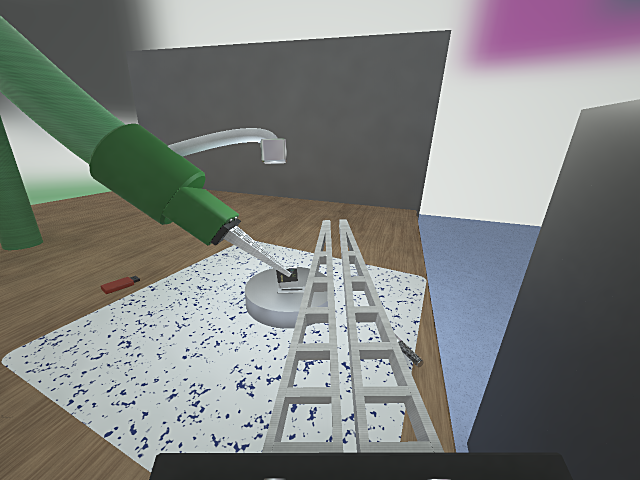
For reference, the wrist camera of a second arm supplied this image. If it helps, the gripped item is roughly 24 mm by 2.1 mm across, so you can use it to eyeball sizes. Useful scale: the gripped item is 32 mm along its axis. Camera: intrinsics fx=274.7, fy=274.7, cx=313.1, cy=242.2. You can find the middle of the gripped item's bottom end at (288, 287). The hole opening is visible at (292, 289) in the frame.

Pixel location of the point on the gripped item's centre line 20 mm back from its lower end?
(287, 275)

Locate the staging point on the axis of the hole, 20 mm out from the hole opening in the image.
(292, 275)

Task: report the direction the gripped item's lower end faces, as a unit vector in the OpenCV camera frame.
[0.02, 0.79, 0.61]

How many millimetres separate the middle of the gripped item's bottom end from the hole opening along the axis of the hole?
3 mm

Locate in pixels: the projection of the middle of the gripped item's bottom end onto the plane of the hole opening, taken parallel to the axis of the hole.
(288, 289)

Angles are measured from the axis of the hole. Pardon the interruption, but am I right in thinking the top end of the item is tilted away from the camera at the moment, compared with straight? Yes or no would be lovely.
No

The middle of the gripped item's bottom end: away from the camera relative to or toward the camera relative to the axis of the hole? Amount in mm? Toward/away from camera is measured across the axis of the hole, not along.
Can't tell exactly from this view: probably between 4 mm toward and 7 mm away. A closer look or another angle would help.

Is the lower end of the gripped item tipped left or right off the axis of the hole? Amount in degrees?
Right, 4.2°

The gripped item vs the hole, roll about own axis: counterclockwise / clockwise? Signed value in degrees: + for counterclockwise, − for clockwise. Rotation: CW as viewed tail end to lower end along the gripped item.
0.0

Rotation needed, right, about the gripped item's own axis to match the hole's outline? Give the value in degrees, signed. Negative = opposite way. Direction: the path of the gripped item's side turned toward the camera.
0.0

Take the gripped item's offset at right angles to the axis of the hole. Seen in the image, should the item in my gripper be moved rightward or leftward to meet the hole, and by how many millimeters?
Rightward, 4 mm
